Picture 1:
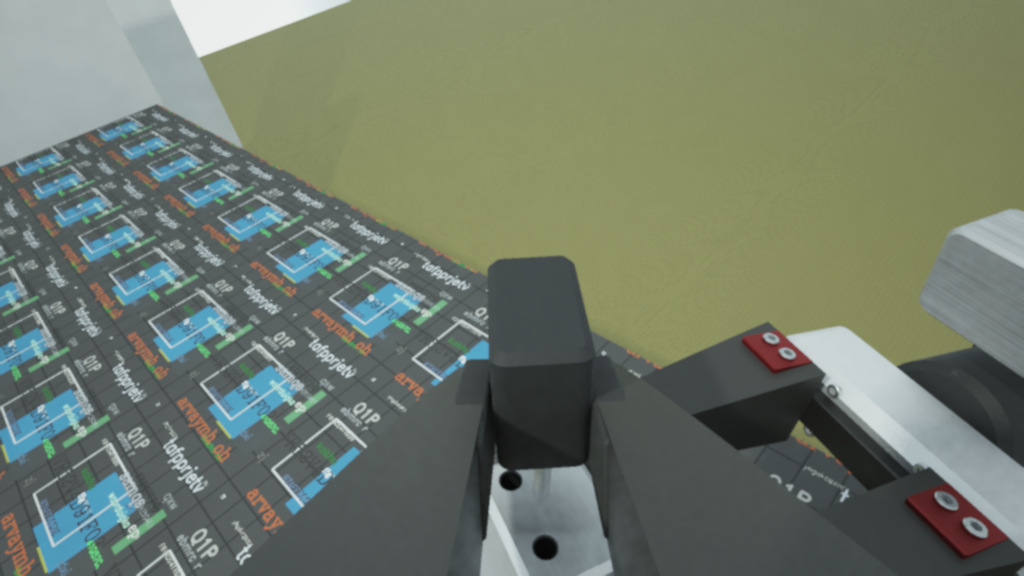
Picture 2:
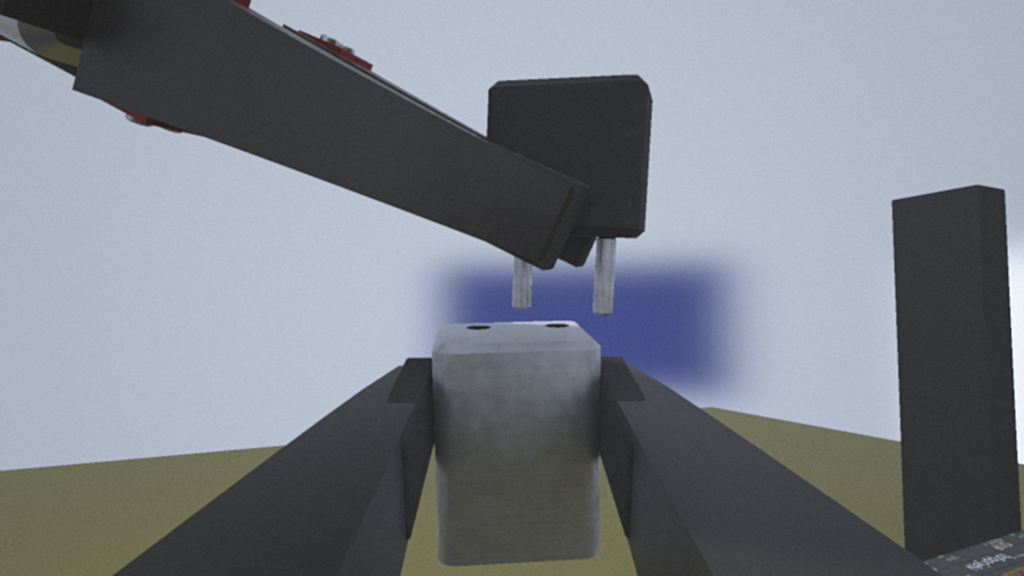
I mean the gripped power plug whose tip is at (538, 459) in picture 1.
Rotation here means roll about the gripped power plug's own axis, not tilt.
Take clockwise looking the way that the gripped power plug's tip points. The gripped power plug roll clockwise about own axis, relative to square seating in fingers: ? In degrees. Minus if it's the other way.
-3
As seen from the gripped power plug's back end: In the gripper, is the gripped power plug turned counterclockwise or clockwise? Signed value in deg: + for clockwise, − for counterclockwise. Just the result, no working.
-3
